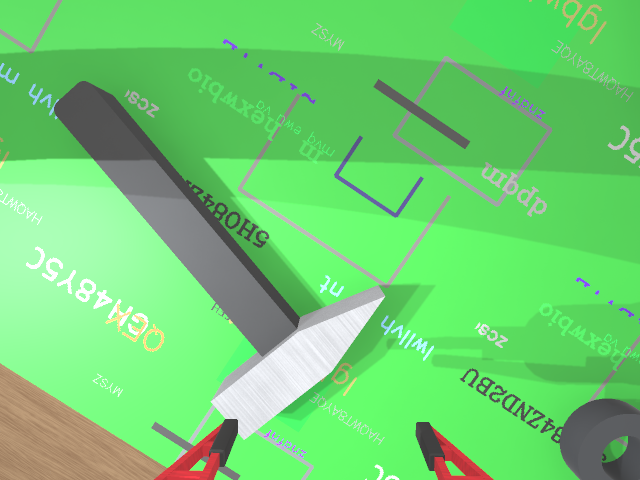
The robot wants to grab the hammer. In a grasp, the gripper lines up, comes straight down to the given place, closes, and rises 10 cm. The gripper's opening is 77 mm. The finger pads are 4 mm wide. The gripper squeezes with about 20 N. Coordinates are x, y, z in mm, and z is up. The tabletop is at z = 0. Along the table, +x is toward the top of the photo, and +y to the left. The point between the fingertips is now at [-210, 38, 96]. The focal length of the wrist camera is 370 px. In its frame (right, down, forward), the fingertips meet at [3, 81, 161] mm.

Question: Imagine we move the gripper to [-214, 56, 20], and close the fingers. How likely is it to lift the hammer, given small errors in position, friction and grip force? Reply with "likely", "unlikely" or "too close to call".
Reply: too close to call
